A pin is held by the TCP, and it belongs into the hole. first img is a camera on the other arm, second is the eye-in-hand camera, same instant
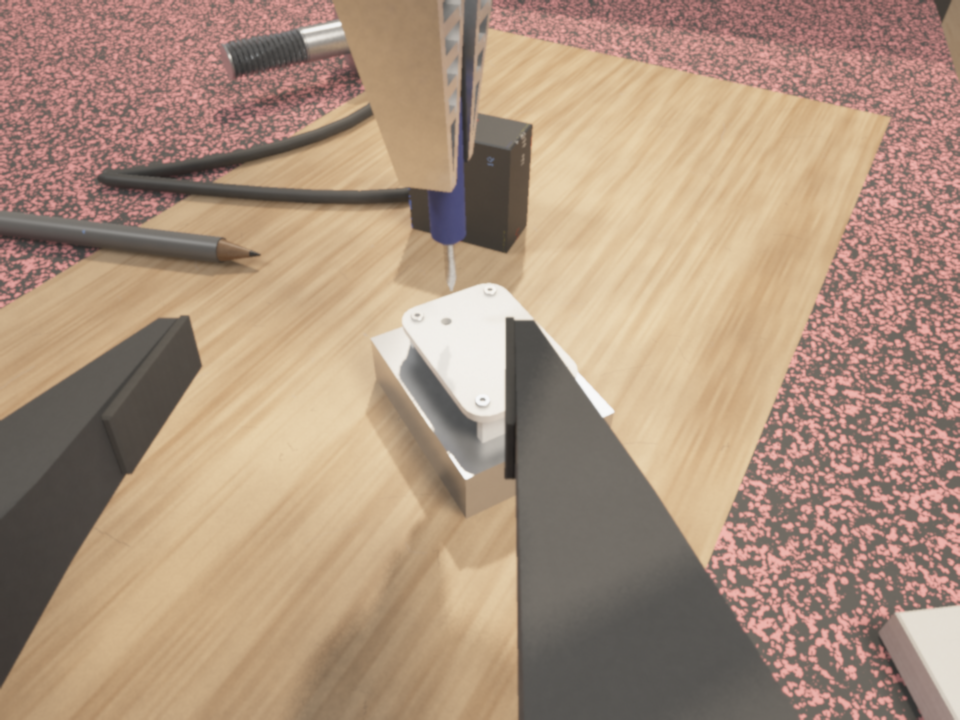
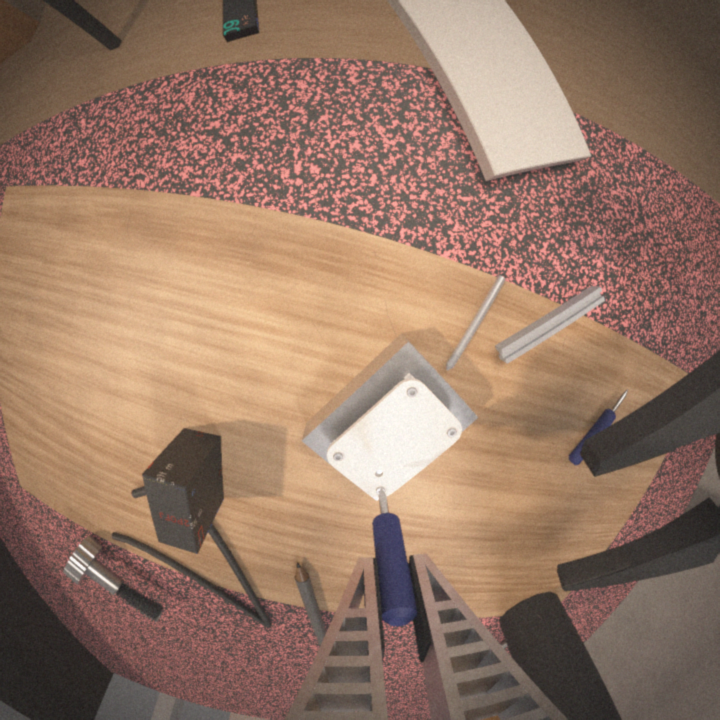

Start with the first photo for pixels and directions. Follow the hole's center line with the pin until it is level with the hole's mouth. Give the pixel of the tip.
[452, 322]
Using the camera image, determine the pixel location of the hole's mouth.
[446, 321]
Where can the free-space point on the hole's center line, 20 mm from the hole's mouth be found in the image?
[444, 271]
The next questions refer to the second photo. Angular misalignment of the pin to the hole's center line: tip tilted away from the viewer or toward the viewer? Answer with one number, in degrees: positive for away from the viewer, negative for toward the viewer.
-1.2
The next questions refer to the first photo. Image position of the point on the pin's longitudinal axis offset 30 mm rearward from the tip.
[446, 205]
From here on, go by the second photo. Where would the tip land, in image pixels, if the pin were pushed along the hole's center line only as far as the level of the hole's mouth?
[378, 470]
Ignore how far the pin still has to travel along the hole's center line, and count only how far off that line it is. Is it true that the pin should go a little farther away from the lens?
Yes
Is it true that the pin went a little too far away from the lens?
No
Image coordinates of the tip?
[381, 487]
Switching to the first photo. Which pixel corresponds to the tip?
[451, 290]
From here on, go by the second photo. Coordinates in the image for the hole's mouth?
[378, 473]
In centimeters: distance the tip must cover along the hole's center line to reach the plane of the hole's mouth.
1.3 cm
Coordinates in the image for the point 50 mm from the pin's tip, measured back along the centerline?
[395, 587]
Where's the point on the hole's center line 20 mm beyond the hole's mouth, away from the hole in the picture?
[382, 502]
